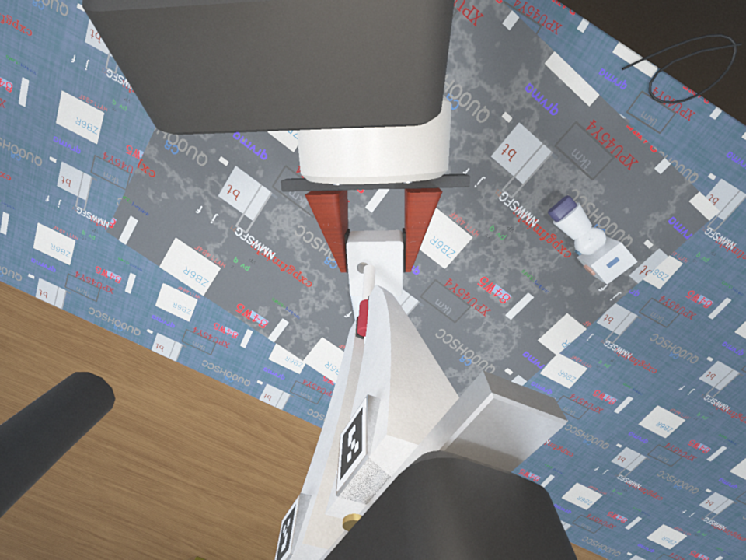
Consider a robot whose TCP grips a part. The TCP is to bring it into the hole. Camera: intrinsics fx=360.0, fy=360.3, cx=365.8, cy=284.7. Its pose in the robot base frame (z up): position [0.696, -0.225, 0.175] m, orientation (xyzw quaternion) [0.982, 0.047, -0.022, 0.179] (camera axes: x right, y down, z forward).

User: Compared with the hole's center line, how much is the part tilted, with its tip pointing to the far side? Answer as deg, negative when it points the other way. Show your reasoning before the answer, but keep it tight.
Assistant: If it were straight, the part would be seen about 29° from end-on
It's seen about 49° from end-on
Its tail end leans 49 - 29 = 20° to the far side, so its tip points to the near side
=> -20
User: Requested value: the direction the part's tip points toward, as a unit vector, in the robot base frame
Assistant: [-0.05, 0.51, -0.86]
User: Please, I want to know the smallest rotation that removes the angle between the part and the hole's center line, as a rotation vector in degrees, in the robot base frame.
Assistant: [-20, -2, 0]
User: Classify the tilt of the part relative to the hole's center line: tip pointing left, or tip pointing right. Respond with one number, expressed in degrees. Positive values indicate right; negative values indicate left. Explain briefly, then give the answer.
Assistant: Tip at (369, 268)
30 mm back along its center line: (367, 314)
If it were straight, that would be at (366, 299)
The difference has a component of 2.6 px right
At about 2.05 px/mm, that's 2.6 / 2.05 = 1.3 mm
Its tail end leans asin(1.3 / 30) = 2° that way, so its tip points left
=> -2
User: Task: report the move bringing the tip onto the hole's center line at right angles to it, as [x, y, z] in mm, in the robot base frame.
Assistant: [-3.7, -2.5, -0.4]
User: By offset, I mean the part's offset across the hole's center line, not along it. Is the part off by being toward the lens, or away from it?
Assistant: Toward the lens, 2.7 mm.
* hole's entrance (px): (363, 268)
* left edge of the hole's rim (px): (356, 267)
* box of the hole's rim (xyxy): [356, 262, 369, 273]
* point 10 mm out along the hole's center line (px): (362, 277)
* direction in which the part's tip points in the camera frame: [0.05, -0.78, 0.62]
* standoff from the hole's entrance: 4.6 mm
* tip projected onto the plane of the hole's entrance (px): (370, 264)
